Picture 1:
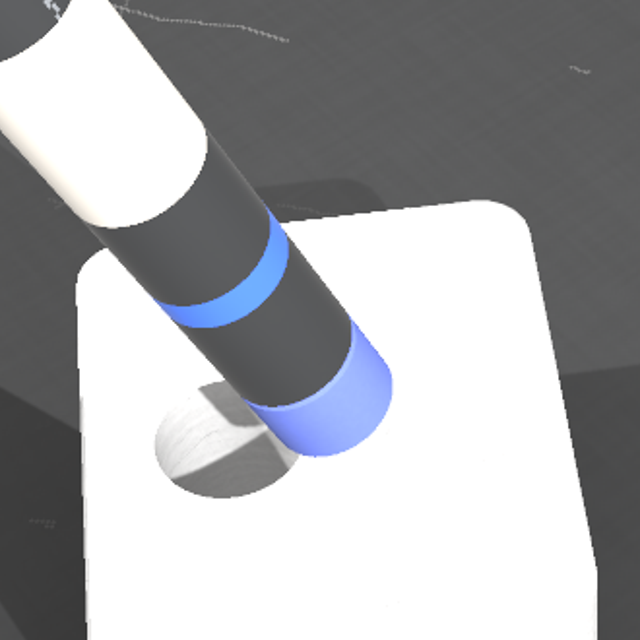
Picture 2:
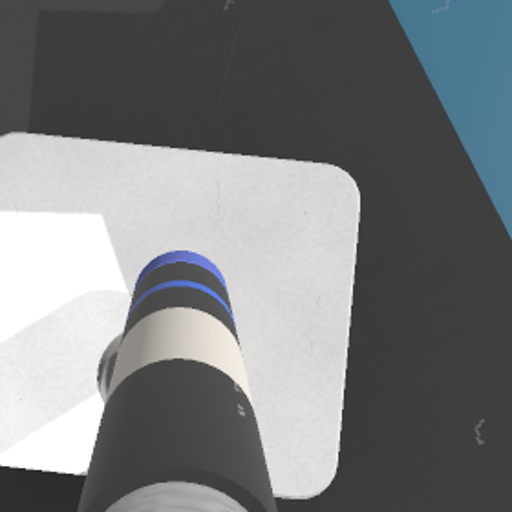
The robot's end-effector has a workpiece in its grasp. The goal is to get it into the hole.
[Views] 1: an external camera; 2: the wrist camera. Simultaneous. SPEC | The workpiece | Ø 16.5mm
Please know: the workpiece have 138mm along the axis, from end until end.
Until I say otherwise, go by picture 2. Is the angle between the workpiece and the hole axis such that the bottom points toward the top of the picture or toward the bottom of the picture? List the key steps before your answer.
Bottom at (180, 295)
50 mm back along its center line: (179, 365)
If it were straight, that would be at (171, 242)
The difference has a component of 120.8 px toward the bottom of the picture
At about 7.6 px/mm, that's 120.8 / 7.6 = 15.9 mm
Its rear end leans asin(15.9 / 50) = 19° that way, so its bottom points toward the top of the picture
=> up

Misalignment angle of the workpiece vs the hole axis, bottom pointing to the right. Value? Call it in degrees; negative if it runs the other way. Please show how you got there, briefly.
Bottom at (180, 295)
50 mm back along its center line: (179, 365)
If it were straight, that would be at (171, 242)
The difference has a component of 7.6 px to the right
At about 7.66 px/mm, that's 7.6 / 7.66 = 1.0 mm
Its rear end leans asin(1.0 / 50) = 1° that way, so its bottom points to the left
=> -1

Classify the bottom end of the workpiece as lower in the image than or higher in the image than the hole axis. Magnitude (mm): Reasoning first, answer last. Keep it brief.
Bottom at (180, 295), hole at (149, 377)
Gap along the axis ≈ 9.8 mm
Pushed straight in, it lands at (181, 303)
Its miss has a component of 73.8 px toward the top of the picture
Scale that way ≈ 5.41 px/mm
Offset = 73.8 / 5.41 = 13.6 mm
=> higher, 13.6 mm
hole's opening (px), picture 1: (230, 437)
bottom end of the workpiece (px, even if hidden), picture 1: (335, 403)
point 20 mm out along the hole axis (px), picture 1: (207, 341)
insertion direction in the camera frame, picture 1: [-0.05, 0.61, 0.79]
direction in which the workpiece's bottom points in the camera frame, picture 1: [0.25, 0.50, 0.83]
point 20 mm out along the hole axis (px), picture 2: (143, 369)
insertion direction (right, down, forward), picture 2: [0.02, 0.16, 0.99]
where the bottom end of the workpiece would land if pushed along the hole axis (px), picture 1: (343, 449)

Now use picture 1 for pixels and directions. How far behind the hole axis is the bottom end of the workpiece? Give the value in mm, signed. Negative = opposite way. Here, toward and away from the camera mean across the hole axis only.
-5.4

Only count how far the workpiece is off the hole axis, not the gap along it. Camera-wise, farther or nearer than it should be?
Nearer

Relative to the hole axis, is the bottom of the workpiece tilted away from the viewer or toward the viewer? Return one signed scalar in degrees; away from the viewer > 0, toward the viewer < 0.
2

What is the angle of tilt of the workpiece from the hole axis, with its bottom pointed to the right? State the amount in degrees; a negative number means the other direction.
18
